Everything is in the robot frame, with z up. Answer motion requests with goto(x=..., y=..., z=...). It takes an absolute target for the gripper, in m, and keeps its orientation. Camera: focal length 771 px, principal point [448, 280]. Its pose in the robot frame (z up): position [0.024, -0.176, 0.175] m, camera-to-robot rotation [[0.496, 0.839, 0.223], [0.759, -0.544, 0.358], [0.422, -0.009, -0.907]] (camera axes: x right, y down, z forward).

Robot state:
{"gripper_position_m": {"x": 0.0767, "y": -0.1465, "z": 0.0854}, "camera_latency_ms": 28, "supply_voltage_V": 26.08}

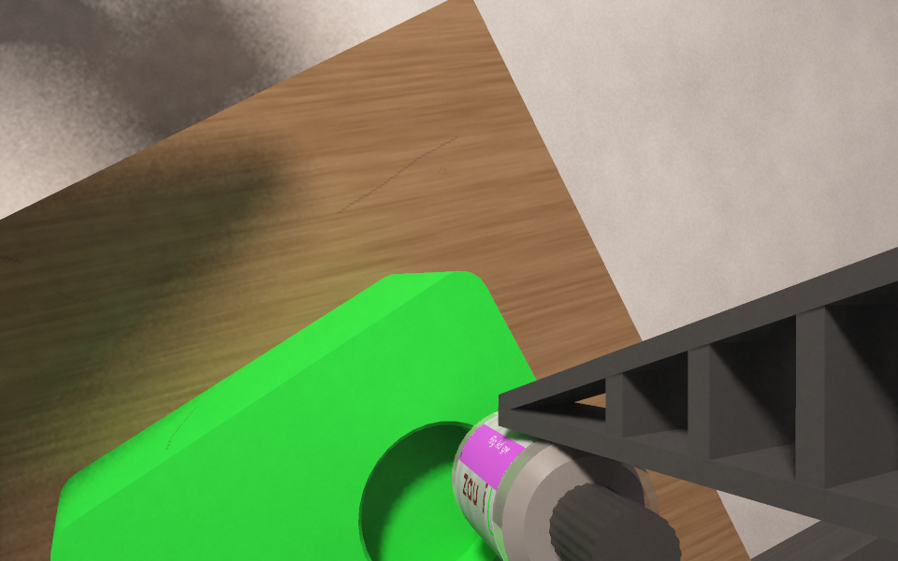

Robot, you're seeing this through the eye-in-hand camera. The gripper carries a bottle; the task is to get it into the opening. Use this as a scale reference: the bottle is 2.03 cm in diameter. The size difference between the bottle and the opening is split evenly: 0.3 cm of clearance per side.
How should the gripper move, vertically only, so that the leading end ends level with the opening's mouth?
goto(x=0.0767, y=-0.1465, z=0.0802)
